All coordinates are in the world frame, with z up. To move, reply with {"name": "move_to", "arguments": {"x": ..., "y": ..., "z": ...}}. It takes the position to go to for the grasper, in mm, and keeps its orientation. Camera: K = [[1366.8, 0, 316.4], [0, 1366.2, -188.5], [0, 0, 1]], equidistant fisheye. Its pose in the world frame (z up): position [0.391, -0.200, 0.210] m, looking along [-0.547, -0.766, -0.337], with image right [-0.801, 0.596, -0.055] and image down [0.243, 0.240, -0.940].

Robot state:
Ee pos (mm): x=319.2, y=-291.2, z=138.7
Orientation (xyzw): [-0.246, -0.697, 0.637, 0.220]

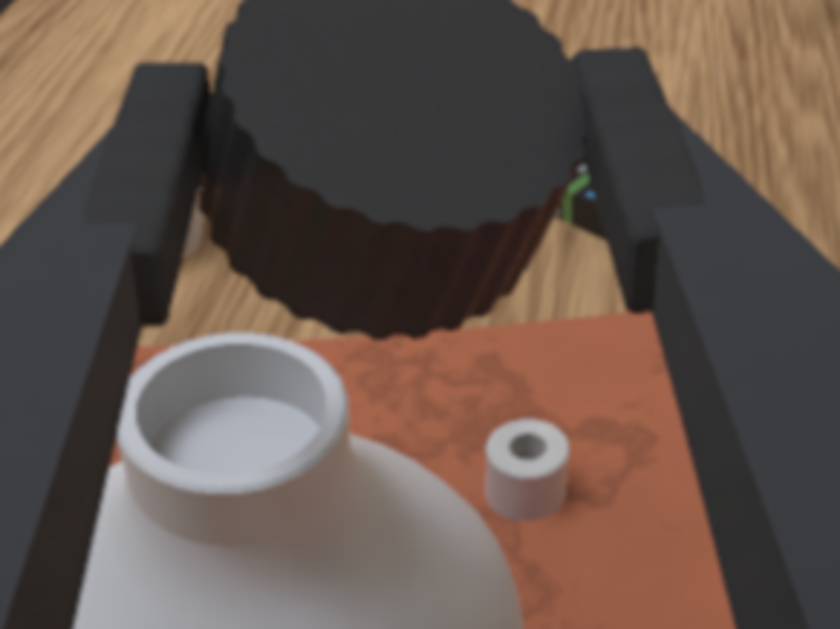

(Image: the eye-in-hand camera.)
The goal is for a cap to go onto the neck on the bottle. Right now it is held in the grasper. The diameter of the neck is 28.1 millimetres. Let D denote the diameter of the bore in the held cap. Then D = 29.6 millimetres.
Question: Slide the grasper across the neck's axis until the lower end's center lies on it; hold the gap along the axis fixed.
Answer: {"name": "move_to", "arguments": {"x": 328.7, "y": -307.9, "z": 138.7}}
